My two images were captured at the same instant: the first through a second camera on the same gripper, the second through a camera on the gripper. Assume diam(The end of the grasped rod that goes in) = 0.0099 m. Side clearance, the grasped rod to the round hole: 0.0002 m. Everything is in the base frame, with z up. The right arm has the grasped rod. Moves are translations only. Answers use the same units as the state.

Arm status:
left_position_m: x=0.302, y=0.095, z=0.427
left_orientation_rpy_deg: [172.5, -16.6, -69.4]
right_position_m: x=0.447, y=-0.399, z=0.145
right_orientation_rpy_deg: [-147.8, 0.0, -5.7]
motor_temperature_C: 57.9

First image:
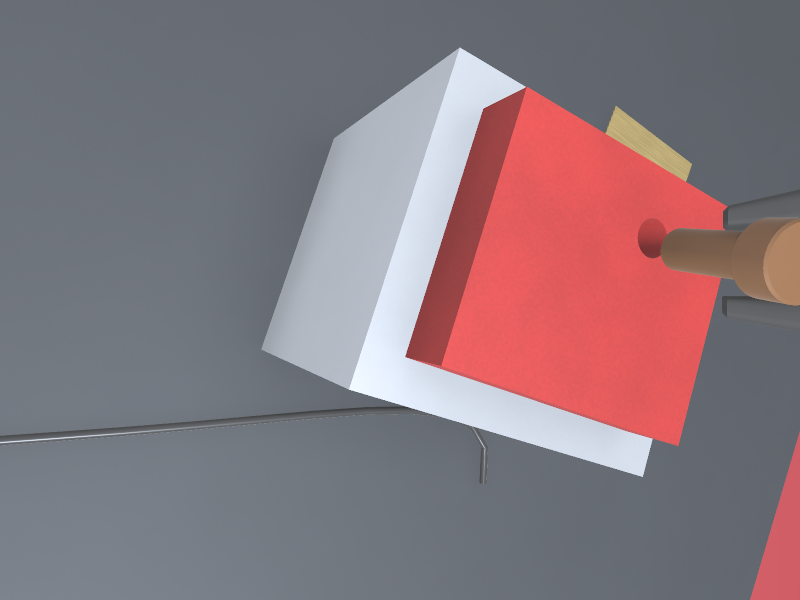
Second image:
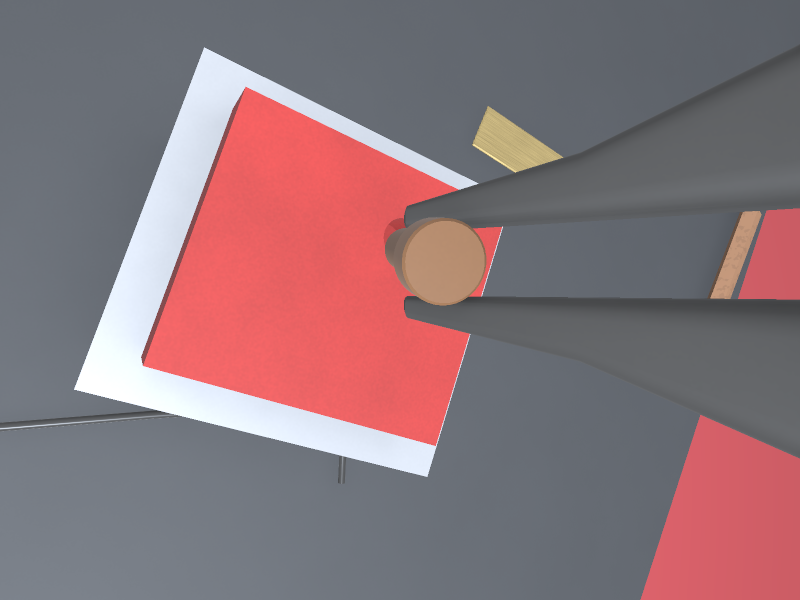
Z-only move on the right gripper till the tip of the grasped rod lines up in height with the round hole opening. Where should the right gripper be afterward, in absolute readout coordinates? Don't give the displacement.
x=0.447, y=-0.399, z=0.134
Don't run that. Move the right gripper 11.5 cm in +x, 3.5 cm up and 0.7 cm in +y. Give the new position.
x=0.562, y=-0.392, z=0.180
